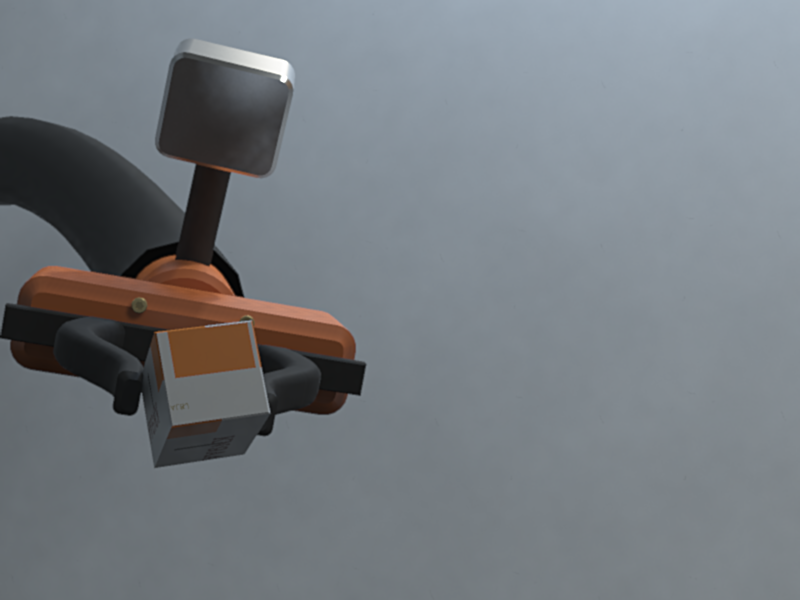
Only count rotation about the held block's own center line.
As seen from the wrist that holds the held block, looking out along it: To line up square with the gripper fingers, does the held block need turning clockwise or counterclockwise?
counterclockwise

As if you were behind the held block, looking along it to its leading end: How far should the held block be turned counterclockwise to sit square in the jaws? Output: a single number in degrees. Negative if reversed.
18

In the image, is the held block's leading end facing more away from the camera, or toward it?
toward

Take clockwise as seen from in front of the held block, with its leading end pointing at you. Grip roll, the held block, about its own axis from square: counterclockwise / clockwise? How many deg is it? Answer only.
counterclockwise, 18 deg

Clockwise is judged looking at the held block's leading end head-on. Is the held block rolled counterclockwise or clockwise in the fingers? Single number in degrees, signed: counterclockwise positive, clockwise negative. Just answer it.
18
